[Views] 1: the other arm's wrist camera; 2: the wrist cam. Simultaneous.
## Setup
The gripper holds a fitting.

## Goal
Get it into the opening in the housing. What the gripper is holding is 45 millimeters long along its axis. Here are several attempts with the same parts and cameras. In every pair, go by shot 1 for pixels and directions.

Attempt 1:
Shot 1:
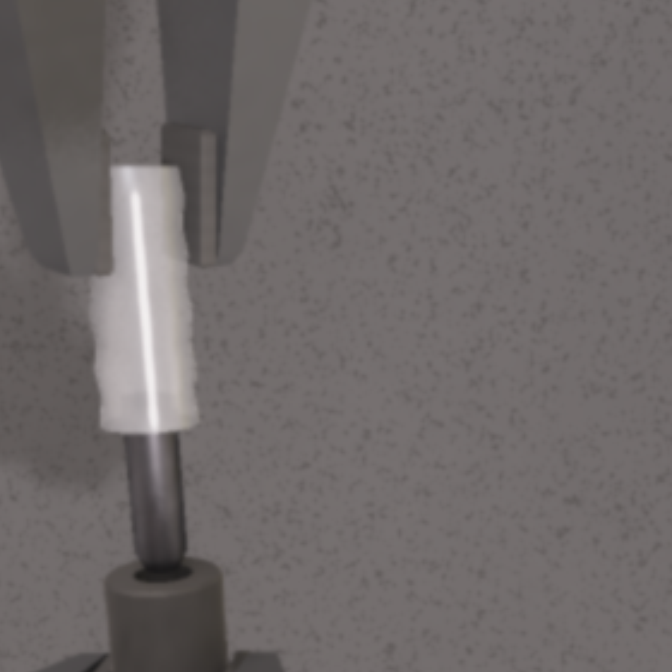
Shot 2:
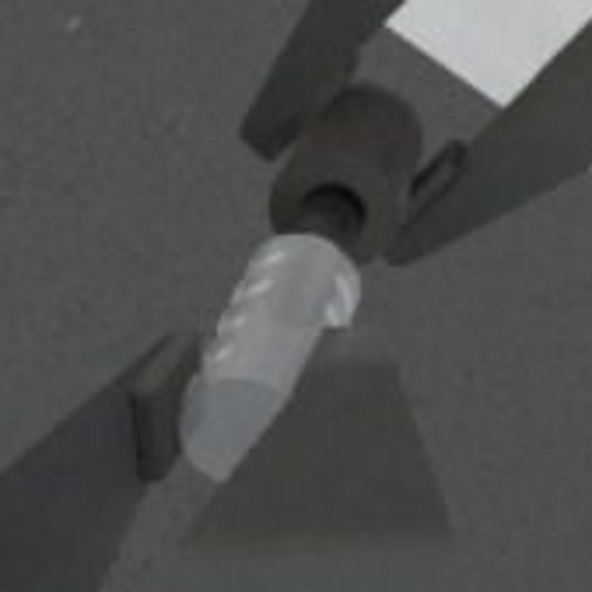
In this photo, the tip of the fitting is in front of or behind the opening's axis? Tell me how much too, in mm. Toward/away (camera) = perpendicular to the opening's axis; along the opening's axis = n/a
0.0 mm
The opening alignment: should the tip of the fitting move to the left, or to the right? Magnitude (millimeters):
0.0 mm
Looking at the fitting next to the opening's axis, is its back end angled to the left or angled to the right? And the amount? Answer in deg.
0°

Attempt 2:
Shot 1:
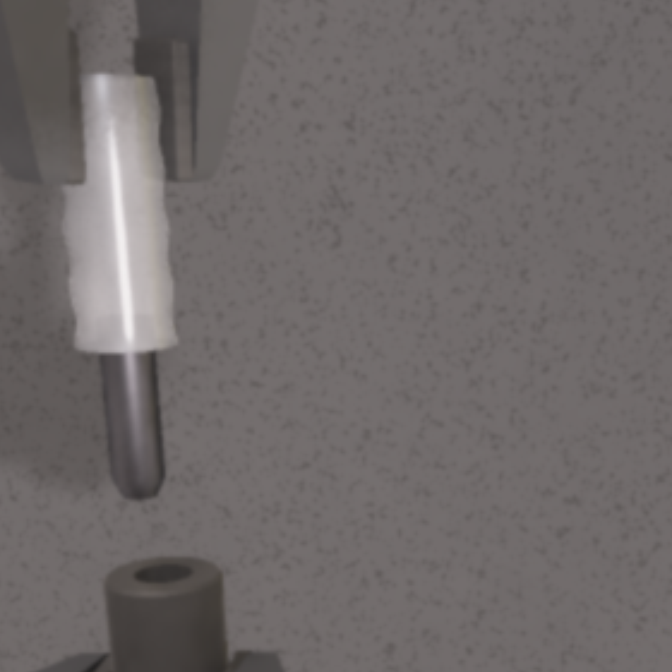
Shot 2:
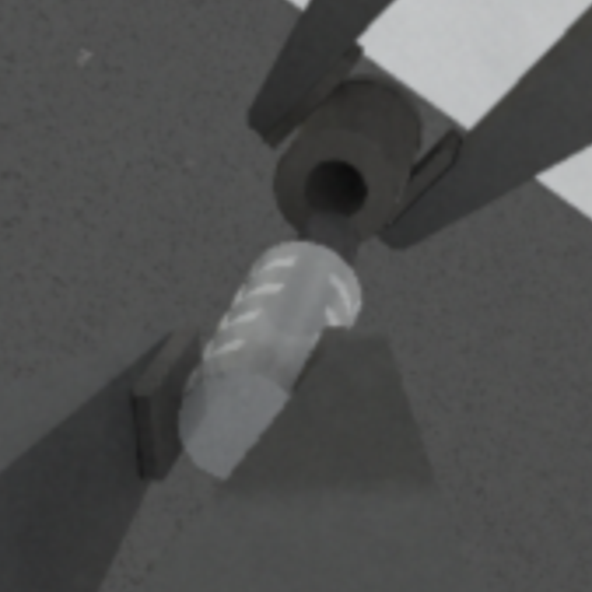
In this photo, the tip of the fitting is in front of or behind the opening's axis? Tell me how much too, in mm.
behind, 0.5 mm
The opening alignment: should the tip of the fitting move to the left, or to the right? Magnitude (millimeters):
right, 1.8 mm
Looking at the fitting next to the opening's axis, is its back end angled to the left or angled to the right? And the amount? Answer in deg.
0°
